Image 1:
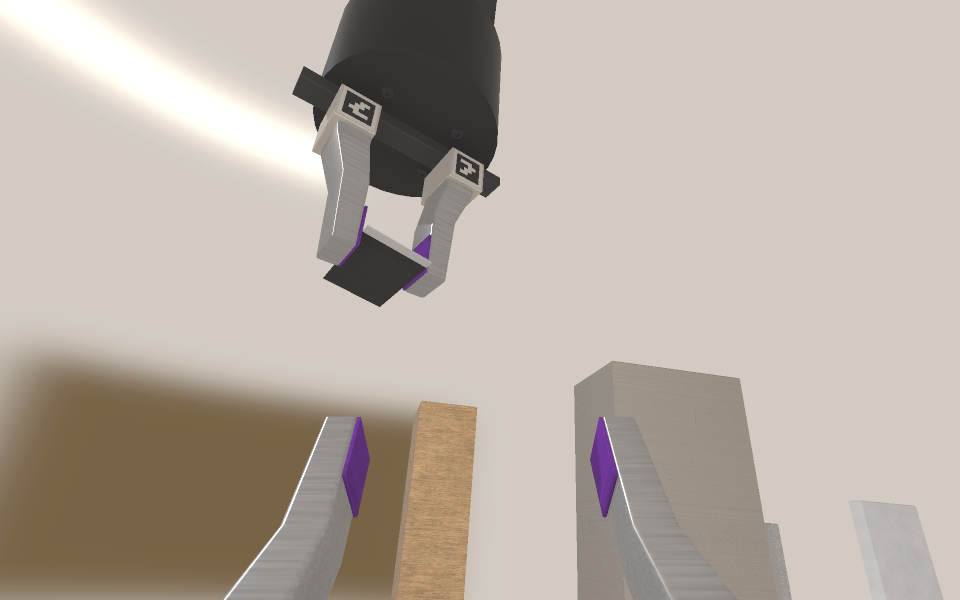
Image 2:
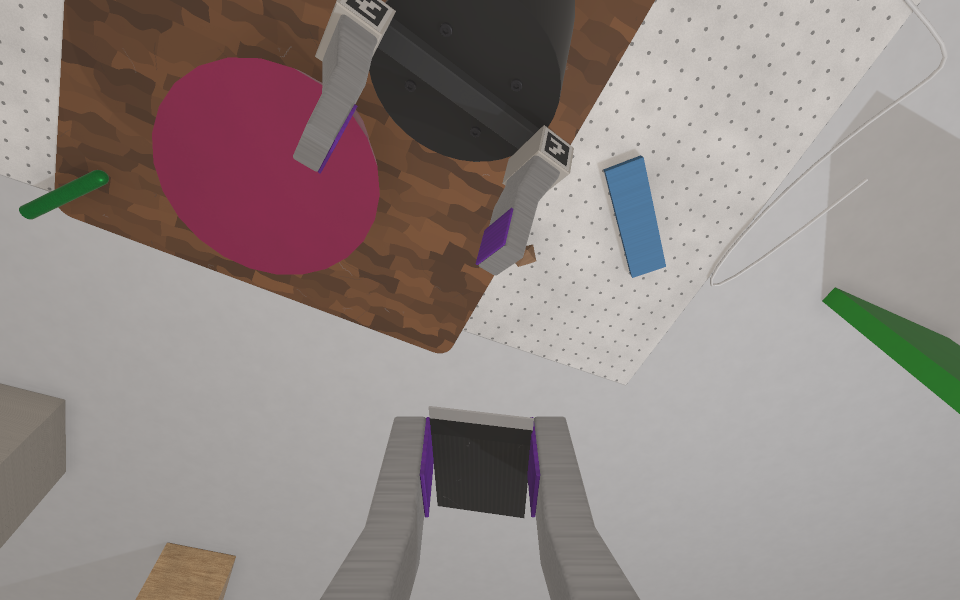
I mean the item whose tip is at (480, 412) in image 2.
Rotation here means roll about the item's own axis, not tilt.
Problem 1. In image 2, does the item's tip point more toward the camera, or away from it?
Toward

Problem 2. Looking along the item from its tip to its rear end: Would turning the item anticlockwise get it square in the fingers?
Yes

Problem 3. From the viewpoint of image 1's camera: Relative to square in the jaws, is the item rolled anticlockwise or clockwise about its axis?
Clockwise
